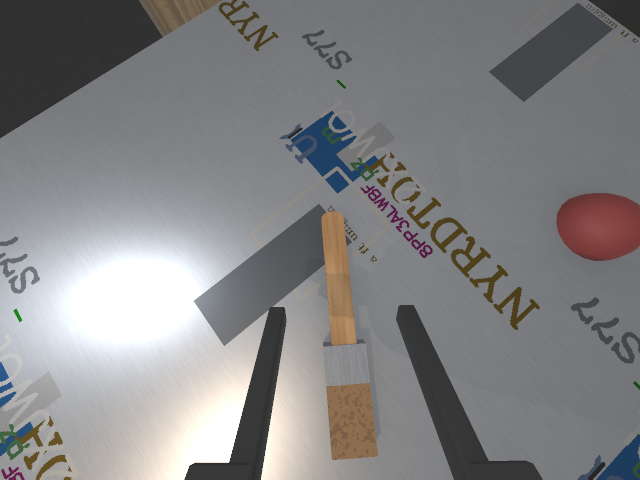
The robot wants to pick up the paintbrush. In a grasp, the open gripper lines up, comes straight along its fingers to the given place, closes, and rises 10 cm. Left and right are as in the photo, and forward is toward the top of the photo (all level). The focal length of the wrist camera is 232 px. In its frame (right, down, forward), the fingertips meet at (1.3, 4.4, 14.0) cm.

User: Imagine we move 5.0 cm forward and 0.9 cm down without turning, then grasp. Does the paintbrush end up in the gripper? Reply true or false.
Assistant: false
